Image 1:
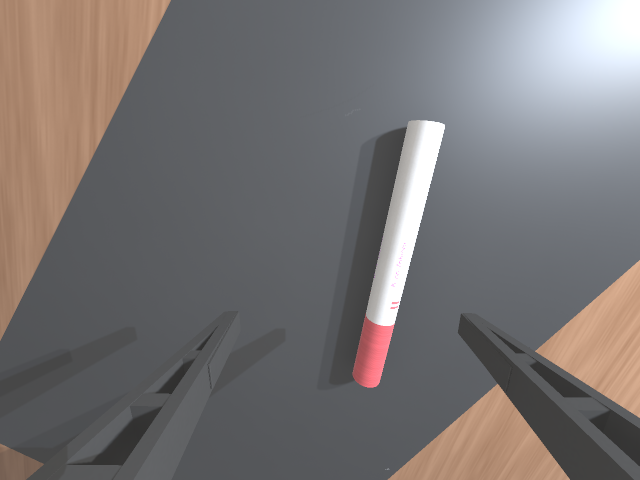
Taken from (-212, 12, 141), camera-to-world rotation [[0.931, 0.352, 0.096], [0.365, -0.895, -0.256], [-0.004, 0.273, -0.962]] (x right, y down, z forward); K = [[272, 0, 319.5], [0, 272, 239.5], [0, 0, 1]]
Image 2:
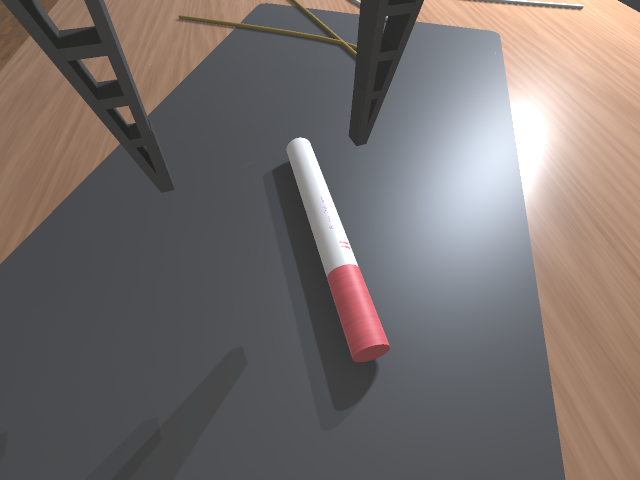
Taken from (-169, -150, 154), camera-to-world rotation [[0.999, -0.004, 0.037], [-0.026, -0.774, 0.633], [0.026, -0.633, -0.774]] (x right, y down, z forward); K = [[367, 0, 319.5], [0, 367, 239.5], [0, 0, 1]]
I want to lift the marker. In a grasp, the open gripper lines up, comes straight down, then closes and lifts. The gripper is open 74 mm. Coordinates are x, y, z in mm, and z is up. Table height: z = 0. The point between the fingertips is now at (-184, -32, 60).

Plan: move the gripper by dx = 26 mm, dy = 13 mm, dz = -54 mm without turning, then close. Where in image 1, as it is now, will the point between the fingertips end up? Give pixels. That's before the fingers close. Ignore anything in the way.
(393, 259)

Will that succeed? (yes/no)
yes

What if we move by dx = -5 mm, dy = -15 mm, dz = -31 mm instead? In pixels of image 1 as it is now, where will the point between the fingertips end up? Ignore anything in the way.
(320, 306)

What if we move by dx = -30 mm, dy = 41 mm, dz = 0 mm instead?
(308, 171)

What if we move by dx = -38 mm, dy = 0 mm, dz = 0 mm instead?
(240, 283)

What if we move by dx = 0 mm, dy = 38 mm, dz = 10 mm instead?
(409, 226)

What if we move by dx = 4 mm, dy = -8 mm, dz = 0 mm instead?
(351, 345)

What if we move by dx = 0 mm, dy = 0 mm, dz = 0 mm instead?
(348, 321)

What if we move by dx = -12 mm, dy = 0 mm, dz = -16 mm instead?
(318, 289)
